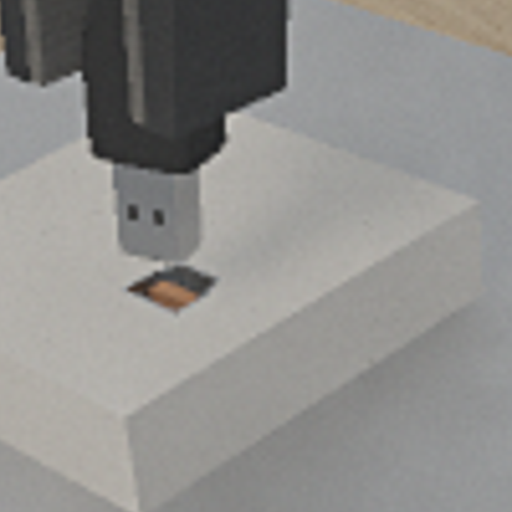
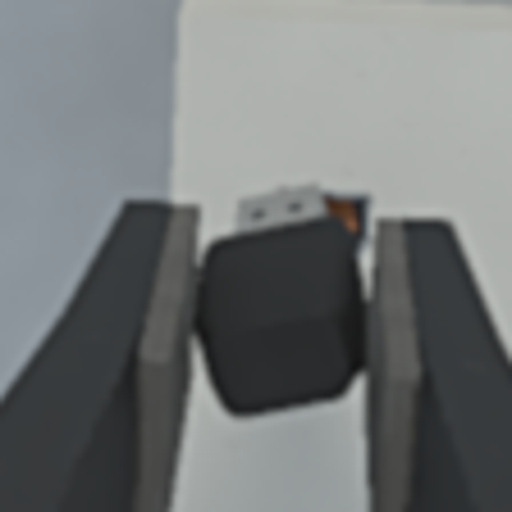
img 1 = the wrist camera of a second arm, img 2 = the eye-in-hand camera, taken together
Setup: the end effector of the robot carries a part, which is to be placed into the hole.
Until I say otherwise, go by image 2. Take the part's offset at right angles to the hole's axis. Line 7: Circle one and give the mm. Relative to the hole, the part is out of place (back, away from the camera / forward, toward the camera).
Forward, toward the camera, 3.7 mm

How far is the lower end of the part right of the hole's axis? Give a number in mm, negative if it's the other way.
-3.5

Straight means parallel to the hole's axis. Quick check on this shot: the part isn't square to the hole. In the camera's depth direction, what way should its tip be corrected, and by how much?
Away from the camera, 2°

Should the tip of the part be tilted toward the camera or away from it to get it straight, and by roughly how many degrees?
Away from the camera, 2°

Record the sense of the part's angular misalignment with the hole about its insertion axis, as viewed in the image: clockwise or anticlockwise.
anticlockwise

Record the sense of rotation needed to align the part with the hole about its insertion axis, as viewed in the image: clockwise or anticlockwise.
clockwise

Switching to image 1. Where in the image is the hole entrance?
(174, 286)

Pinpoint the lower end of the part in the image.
(166, 246)

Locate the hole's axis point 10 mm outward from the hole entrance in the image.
(165, 212)

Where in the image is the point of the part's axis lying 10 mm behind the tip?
(159, 167)

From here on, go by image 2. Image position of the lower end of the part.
(287, 224)

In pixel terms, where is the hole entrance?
(322, 232)

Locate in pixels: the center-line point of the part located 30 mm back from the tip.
(279, 360)

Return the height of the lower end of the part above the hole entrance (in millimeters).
8.3 mm

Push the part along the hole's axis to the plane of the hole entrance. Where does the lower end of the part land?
(288, 197)

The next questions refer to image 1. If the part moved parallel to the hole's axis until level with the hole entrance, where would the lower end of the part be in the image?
(174, 308)
